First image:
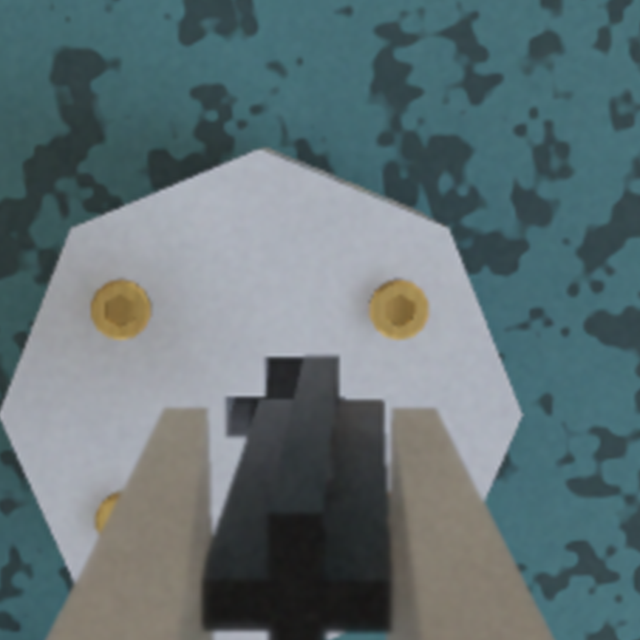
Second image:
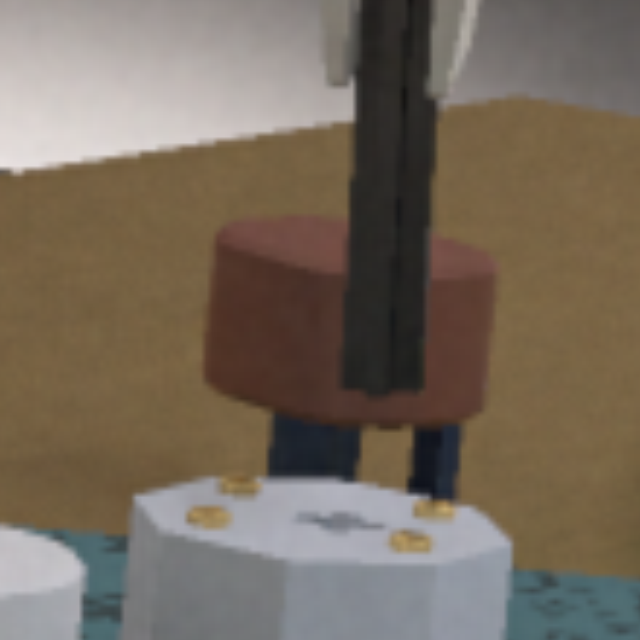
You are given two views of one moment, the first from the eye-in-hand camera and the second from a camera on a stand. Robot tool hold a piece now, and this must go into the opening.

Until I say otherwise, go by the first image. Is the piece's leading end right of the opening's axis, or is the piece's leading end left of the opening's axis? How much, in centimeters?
Right, 0.30 cm
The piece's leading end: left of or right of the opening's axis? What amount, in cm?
Right, 0.30 cm
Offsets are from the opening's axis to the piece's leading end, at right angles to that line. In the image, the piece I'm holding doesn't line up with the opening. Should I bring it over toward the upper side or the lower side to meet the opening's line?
lower
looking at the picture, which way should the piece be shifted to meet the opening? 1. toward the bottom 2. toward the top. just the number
1
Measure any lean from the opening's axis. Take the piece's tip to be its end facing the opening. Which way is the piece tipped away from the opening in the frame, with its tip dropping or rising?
rising
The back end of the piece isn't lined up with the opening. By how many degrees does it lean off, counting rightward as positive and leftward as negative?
-2°
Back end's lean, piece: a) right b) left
b
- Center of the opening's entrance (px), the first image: x=285, y=416
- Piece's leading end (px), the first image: x=322, y=416
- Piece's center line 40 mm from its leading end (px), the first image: x=301, y=559
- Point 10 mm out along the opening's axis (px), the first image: x=284, y=436
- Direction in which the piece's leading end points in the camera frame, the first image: [0.04, -0.21, 0.98]
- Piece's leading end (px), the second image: x=381, y=388
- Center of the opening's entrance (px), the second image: x=340, y=522
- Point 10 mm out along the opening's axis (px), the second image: x=348, y=438
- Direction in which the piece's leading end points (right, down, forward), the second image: [-0.05, 1.00, 0.06]
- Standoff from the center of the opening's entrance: 1.58 cm
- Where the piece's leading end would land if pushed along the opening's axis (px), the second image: x=368, y=520
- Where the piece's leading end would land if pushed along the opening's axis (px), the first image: x=319, y=386
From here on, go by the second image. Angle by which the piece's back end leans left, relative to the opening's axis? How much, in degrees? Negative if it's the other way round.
3
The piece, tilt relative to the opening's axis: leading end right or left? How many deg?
Right, 3°
